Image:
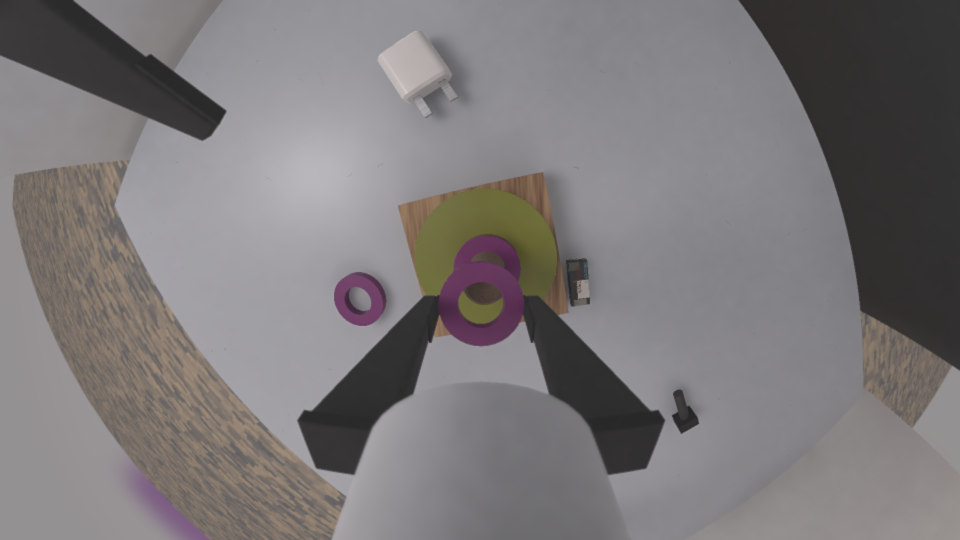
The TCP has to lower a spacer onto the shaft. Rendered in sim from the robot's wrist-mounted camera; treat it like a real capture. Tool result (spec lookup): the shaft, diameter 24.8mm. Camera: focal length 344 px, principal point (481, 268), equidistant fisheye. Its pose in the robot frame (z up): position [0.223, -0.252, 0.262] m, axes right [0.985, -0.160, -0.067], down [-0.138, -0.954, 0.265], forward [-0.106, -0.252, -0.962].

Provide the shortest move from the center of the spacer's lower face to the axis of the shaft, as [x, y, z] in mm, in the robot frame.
[2.1, 6.1, 0.0]
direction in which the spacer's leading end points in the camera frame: [-0.03, -0.09, 1.00]

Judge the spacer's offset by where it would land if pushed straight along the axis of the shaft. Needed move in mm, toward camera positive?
6.4 mm

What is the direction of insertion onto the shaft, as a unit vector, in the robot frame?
[0.00, 0.00, -1.00]
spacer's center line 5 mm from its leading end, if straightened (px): (480, 305)
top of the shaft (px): (483, 286)
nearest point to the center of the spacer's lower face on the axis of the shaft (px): (482, 291)
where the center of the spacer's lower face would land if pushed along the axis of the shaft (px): (481, 296)

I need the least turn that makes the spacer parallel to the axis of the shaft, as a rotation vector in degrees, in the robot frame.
[9, -7, 0]
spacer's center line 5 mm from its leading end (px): (481, 303)

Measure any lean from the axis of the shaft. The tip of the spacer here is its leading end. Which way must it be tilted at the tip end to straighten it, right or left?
right

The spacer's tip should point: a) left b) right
b
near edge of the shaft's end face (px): (486, 269)

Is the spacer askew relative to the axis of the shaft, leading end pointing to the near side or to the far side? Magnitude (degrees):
far side, 11 degrees

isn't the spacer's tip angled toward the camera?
no

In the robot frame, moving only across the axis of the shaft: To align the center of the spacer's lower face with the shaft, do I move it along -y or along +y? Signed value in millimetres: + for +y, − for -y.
6.1
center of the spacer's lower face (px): (480, 302)
